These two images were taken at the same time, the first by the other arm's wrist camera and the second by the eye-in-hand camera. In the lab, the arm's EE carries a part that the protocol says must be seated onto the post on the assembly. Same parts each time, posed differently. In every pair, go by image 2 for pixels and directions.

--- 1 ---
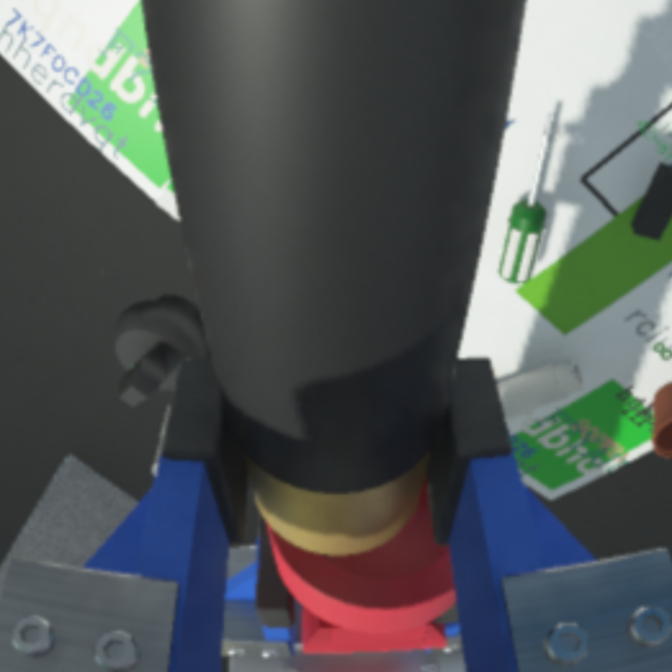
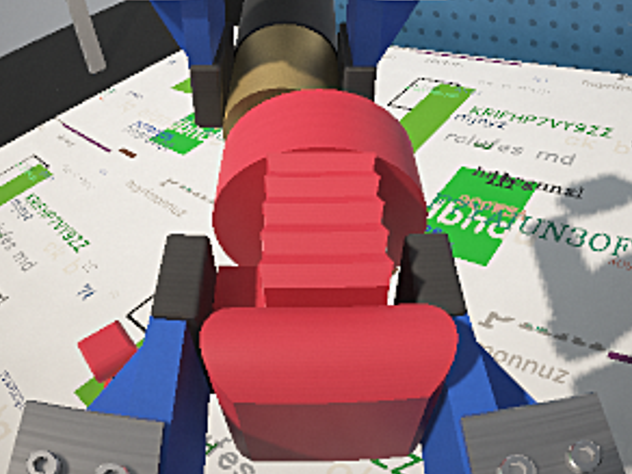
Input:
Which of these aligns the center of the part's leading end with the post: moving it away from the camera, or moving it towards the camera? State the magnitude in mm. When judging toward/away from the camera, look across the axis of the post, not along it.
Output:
away, 0.8 mm
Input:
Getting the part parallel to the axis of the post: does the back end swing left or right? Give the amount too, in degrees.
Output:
0°
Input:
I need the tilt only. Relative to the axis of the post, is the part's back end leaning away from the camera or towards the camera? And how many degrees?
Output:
towards, 3°
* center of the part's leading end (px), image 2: (318,167)
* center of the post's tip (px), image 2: (283,136)
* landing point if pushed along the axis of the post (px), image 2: (317,133)

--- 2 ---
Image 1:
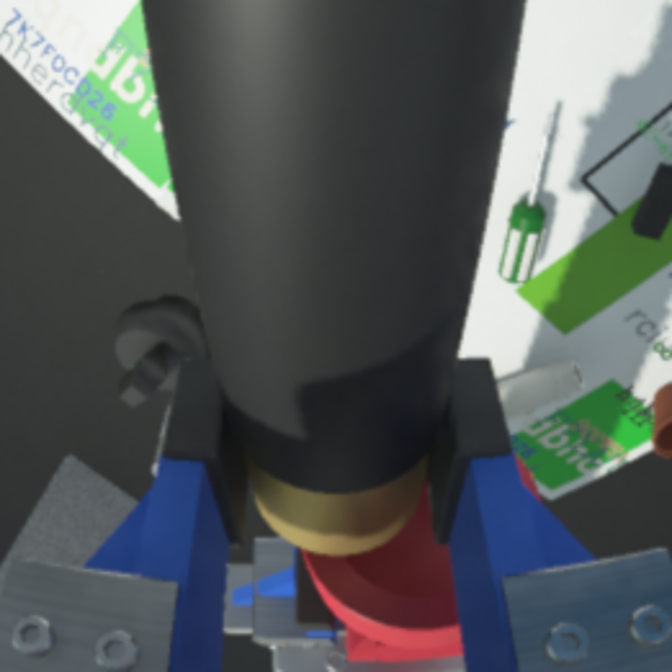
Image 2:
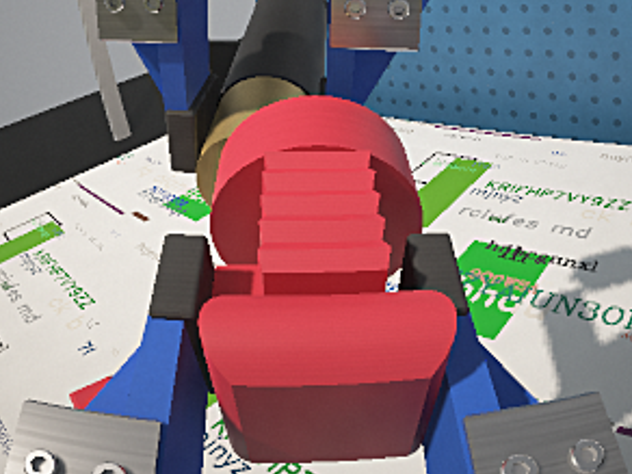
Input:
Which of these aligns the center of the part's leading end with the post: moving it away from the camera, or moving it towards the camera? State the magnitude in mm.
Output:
away, 7.1 mm
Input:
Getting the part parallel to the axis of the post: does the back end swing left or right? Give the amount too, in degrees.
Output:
left, 4°
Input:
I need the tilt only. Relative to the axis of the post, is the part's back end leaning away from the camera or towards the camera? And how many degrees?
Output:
towards, 1°
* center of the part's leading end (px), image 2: (313,177)
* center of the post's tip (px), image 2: (254,184)
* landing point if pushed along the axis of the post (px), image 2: (314,165)

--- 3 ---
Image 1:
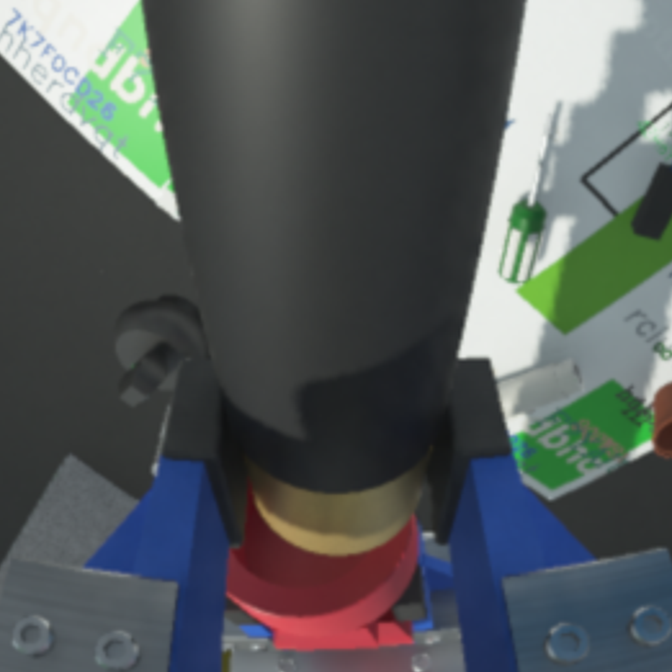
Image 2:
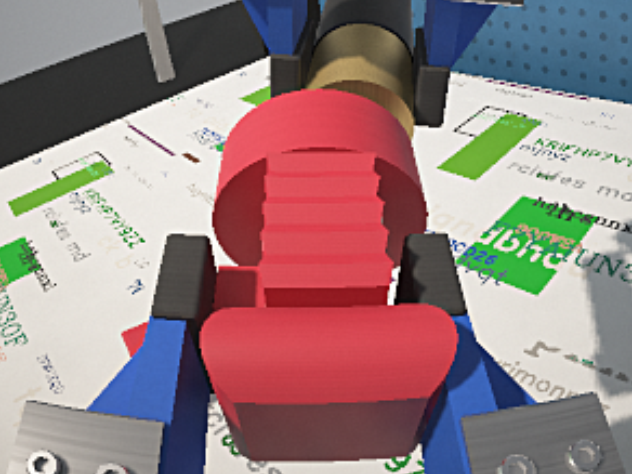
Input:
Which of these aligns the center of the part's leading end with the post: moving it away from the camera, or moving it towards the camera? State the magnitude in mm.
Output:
away, 0.4 mm
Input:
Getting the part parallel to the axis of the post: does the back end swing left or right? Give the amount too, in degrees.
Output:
left, 8°
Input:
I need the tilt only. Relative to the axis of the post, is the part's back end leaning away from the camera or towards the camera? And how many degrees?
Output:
towards, 1°
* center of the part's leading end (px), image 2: (318,167)
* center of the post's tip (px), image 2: (355,128)
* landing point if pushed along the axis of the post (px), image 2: (326,123)

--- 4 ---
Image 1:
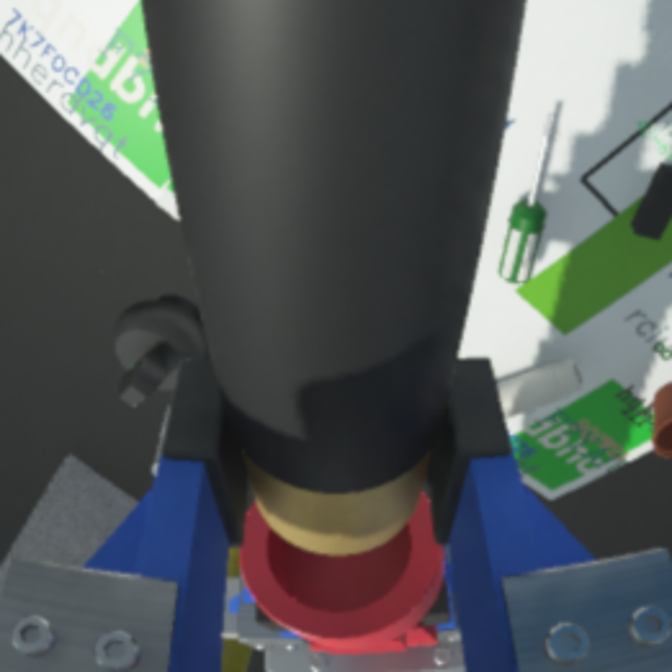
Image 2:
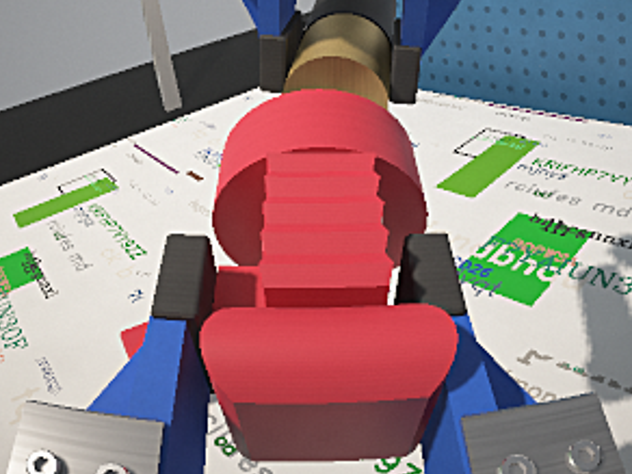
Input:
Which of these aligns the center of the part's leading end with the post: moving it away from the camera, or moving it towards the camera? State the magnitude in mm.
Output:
away, 2.1 mm
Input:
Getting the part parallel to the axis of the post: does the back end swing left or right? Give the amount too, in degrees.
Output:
left, 10°
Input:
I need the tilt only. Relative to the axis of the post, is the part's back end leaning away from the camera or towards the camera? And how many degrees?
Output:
away, 2°
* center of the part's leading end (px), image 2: (318,167)
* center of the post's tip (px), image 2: (335,103)
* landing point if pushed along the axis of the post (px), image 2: (334,95)

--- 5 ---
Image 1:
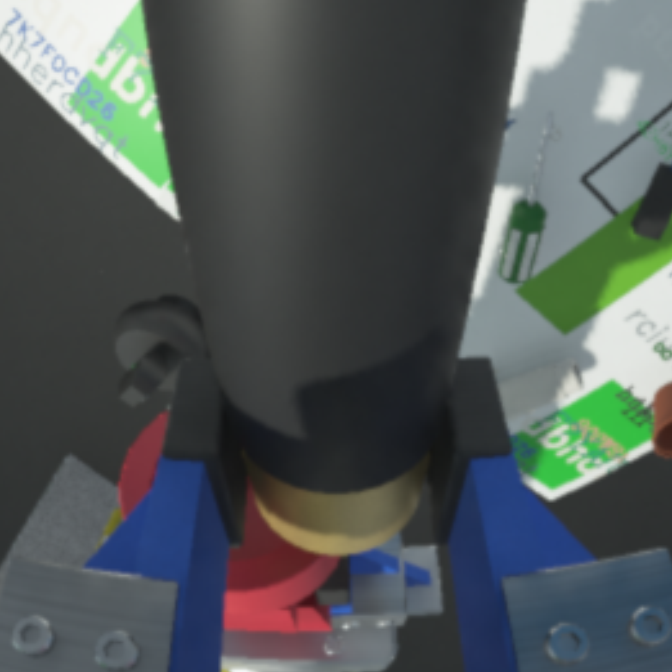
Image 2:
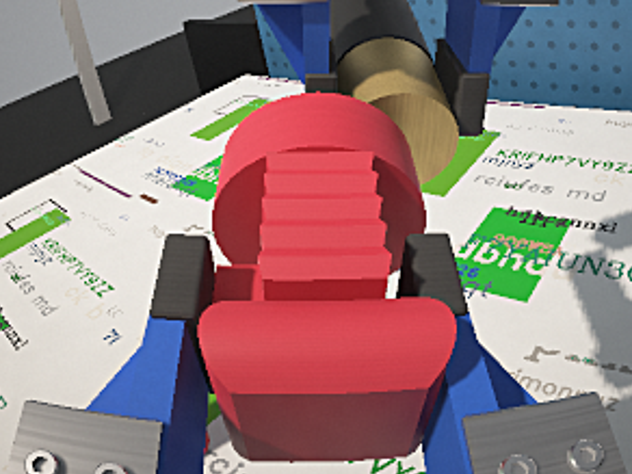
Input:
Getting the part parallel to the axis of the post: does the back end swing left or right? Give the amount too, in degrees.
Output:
0°
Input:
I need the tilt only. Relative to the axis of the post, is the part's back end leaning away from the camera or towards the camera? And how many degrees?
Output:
0°
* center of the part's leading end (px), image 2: (317,172)
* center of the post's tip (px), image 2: (398,145)
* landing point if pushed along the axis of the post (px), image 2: (316,151)

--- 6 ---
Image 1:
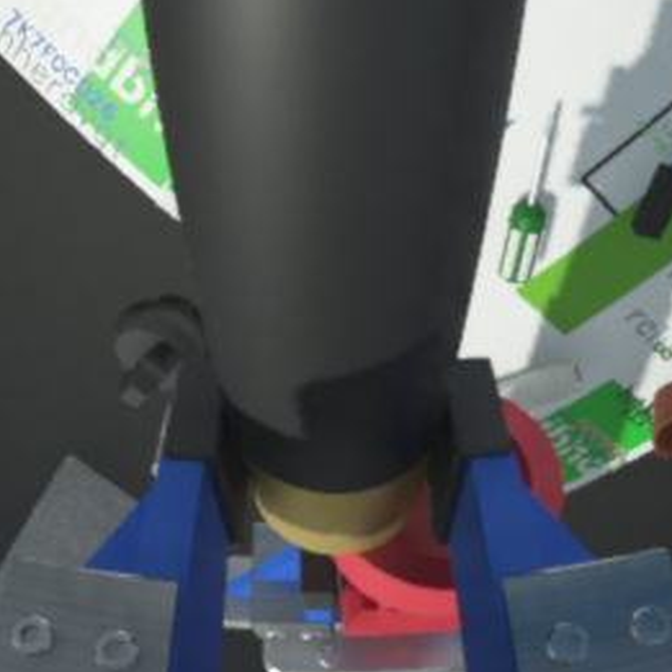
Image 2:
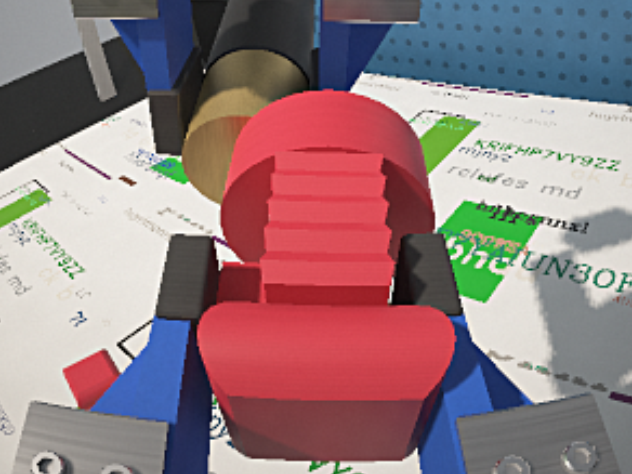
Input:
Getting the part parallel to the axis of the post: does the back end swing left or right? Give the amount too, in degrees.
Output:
right, 2°
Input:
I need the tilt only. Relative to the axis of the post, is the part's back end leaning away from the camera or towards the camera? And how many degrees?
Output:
0°
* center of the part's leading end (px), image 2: (328,169)
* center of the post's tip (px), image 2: (244,166)
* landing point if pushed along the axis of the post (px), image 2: (328,166)
